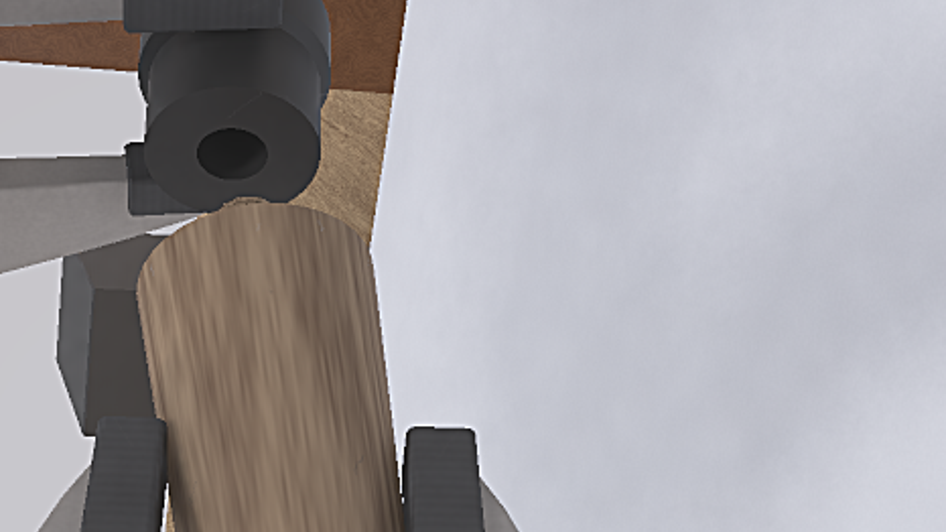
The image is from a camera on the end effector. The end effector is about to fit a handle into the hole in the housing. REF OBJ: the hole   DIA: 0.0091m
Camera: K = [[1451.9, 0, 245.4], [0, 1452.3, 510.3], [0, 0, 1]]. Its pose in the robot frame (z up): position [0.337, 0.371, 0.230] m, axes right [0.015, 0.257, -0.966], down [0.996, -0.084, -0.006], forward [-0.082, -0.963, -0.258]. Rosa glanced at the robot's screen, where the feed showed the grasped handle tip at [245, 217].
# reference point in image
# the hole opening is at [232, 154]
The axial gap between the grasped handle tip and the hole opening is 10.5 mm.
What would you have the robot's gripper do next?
Tilt the handle's back end 7° to the left, pivoting on its tip. Move the handle 1.9 mm to the left. Then slide it straight in.

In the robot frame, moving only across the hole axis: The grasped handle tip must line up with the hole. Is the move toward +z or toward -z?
+z

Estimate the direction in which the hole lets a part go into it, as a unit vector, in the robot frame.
[-0.89, -0.43, -0.14]

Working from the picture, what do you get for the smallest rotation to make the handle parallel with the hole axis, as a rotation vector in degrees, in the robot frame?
[3, -6, -2]

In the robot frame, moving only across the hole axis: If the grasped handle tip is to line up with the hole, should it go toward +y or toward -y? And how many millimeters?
-y, 0.4 mm

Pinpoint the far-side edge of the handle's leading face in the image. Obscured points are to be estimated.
[245, 238]

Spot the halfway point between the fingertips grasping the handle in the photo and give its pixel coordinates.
[285, 446]

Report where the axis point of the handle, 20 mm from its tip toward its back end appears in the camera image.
[263, 343]

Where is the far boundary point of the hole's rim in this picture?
[231, 180]

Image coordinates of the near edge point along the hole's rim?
[232, 128]

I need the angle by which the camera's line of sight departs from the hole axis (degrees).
45°

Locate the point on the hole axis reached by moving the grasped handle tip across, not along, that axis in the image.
[230, 216]

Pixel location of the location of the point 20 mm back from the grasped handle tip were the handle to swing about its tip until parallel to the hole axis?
[242, 345]

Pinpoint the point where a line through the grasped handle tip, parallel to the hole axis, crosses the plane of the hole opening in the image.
[247, 155]
